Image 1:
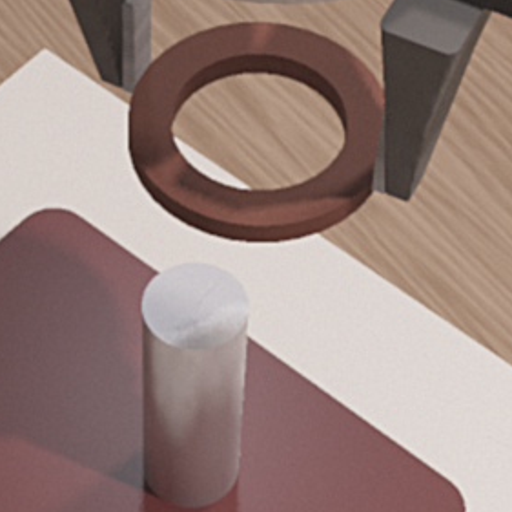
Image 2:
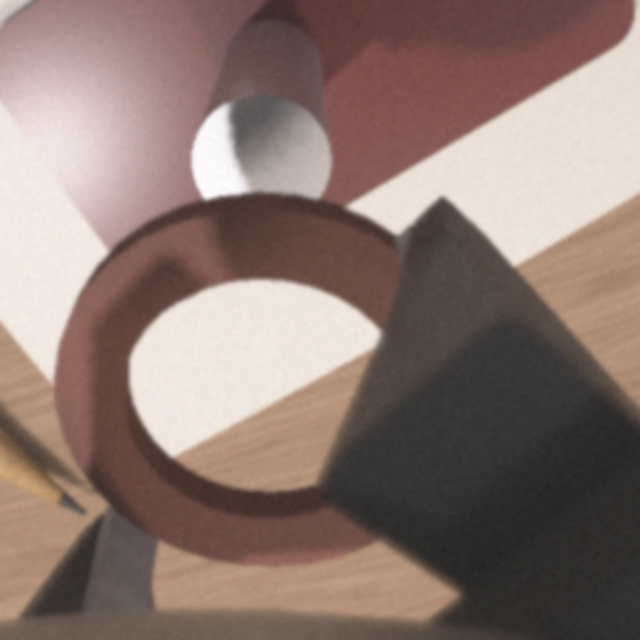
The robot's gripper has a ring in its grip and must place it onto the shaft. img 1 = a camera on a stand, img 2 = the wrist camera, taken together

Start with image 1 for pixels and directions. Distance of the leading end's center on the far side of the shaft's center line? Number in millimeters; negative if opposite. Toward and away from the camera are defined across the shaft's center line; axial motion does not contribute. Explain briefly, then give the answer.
Image 1: leading end at [257, 139], shaft at [195, 305]
Image 2: leading end at [265, 383], shaft at [261, 162]
Let g be the gap along the axis, d the offset away from image 1's camera, and s the offset to the right in image 1
s ≈ 10.0 mm
In image 1 it looks 29.4 mm out along the axis: 0.58 g + 0.81 d - 0.02 s = 29.4
In image 2 it looks 2.4 mm across the axis (right is positive): 0.97 d - 0.24 s = 2.4
Solving: g = 44.1 mm, d = 4.9 mm
Final answer: 4.9

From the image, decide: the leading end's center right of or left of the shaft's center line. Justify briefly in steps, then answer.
Leading end at [257, 139], shaft at [195, 305]
Gap along the axis ≈ 44.1 mm
Pushed straight on, it lands at [248, 287]
Its miss has a component of 51.9 px right
Scale that way ≈ 5.19 px/mm
Offset = 51.9 / 5.19 = 10.0 mm
Final answer: right

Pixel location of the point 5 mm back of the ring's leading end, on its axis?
[259, 121]

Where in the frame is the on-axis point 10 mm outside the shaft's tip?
[196, 274]

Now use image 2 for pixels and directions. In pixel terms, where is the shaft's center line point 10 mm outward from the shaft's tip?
[259, 185]

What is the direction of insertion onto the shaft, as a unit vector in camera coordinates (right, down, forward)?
[-0.12, -0.32, 0.94]

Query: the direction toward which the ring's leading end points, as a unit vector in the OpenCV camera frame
[-0.11, -0.32, 0.94]

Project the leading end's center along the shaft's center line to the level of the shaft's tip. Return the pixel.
[271, 231]

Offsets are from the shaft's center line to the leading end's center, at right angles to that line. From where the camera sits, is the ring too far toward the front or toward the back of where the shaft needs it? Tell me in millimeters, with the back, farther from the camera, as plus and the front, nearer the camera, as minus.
+11.0 mm

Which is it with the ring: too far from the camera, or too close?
Too far from the camera, 11.0 mm.
